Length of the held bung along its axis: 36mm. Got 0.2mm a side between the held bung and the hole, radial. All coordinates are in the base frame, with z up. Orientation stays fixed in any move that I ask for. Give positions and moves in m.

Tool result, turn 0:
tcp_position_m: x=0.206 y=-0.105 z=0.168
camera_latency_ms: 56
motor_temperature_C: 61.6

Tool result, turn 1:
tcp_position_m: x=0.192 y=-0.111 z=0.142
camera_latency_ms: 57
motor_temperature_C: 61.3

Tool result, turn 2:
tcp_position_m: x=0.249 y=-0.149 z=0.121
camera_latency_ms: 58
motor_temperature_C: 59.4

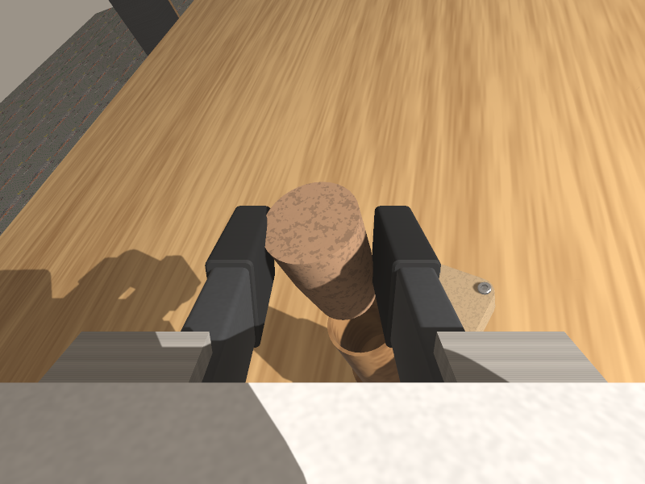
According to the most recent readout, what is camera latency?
58 ms

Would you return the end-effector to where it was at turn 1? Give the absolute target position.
x=0.192 y=-0.111 z=0.142

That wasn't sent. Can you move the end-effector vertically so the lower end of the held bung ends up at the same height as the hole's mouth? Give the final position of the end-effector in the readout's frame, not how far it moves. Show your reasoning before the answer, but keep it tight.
Now at x=0.249 y=-0.149 z=0.121
Move by x=0.000 y=0.000 z=-0.020
x: 0.249 + 0.000 = 0.249
y: -0.149 + 0.000 = -0.149
z: 0.121 - 0.020 = 0.101
Answer: x=0.249 y=-0.149 z=0.101

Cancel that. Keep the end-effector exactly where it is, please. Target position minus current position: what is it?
x=0.000 y=0.000 z=0.000
